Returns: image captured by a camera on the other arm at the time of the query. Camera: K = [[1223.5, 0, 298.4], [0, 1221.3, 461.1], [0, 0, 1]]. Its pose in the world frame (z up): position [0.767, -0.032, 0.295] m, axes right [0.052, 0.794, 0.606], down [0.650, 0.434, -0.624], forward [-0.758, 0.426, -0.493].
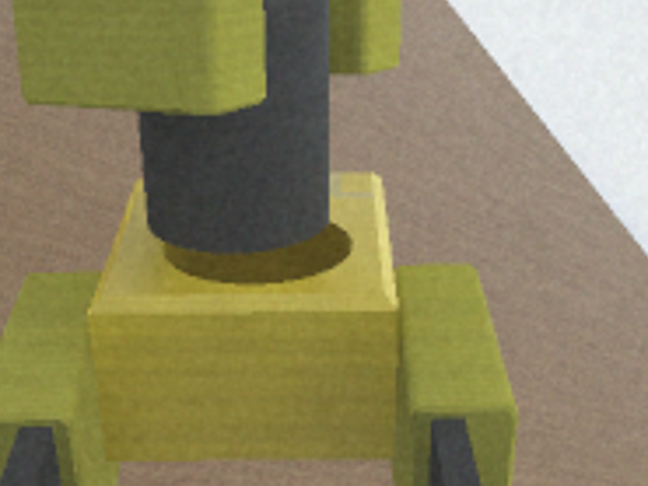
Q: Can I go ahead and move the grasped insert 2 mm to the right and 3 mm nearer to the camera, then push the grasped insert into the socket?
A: Yes. It's already straight, so go ahead.

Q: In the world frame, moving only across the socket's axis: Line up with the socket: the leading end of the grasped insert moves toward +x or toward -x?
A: +x

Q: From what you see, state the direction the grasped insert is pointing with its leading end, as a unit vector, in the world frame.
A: [0.14, 0.61, -0.78]

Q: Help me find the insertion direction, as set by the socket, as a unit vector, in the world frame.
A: [0.14, 0.61, -0.78]
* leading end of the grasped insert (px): (238, 217)
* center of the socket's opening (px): (258, 245)
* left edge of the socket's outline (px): (163, 248)
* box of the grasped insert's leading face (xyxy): [147, 186, 329, 253]
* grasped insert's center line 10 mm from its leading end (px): (234, 131)
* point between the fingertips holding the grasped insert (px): (227, 83)
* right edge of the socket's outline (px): (352, 241)
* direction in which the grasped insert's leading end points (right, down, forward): [0.02, 0.84, 0.54]
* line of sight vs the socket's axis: 67.6°
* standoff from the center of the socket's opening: 2 mm
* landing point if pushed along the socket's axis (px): (239, 235)
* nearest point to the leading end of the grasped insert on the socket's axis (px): (257, 226)
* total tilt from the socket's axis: 0.0°
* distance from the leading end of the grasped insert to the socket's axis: 4 mm
